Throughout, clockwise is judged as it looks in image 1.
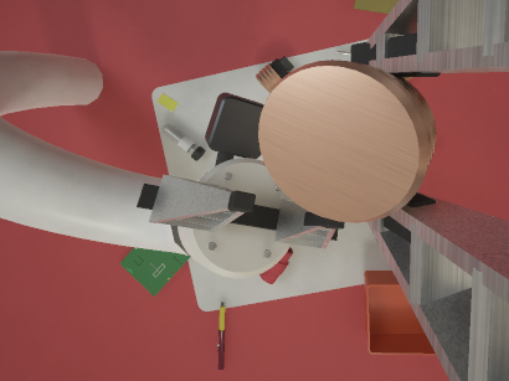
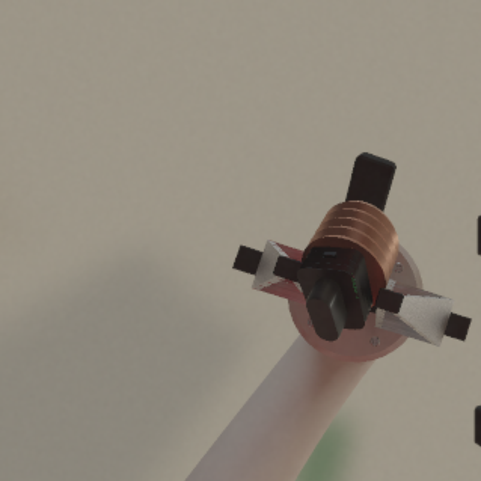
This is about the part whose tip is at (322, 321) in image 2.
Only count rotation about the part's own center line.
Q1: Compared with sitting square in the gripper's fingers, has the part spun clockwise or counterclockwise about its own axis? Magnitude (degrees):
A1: Clockwise, 19°
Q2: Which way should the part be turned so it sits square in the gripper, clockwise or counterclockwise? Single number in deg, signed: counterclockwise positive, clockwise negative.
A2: +19
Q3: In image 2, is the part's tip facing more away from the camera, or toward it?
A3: Toward
